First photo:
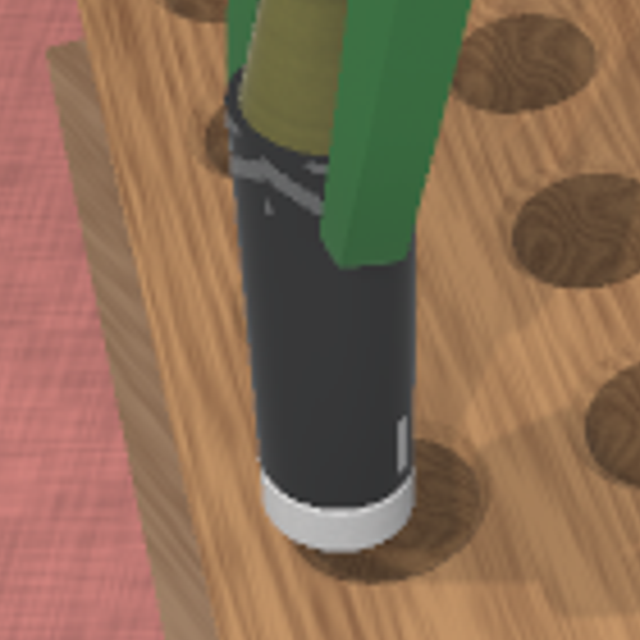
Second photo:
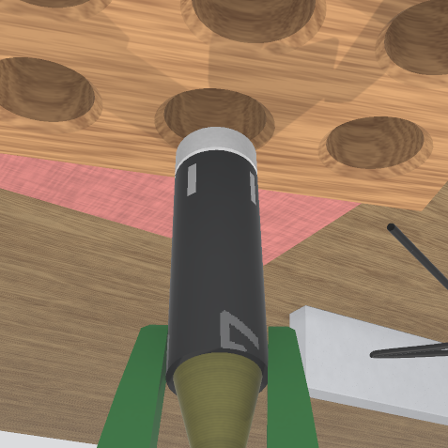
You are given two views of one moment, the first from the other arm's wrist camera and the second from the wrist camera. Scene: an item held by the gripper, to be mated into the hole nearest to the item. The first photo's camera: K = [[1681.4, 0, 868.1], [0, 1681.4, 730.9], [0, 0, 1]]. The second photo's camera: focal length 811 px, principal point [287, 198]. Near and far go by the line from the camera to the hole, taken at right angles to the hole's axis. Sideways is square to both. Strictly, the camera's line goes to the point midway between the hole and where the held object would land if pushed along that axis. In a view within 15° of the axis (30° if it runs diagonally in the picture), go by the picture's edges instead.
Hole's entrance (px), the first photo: [388, 498]
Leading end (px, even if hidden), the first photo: [339, 500]
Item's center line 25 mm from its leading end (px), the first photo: [333, 358]
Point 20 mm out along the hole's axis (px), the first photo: [342, 398]
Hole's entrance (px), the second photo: [214, 125]
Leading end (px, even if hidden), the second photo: [216, 154]
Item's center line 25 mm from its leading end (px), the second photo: [216, 234]
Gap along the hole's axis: 4 mm
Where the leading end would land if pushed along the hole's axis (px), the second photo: [217, 139]
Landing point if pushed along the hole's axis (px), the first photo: [348, 520]
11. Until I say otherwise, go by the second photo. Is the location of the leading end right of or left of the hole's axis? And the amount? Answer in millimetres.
1 mm right
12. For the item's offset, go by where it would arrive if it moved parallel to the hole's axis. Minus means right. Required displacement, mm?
1 mm
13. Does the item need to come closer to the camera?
Yes.
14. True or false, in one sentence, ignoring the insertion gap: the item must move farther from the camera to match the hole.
False, it must not move farther from the camera.
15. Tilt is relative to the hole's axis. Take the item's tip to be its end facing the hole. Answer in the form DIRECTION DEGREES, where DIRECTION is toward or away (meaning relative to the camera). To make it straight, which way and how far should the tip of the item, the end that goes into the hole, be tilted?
toward 15.5
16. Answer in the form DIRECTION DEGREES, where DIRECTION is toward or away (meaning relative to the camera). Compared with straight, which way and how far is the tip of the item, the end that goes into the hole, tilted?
away 15.5
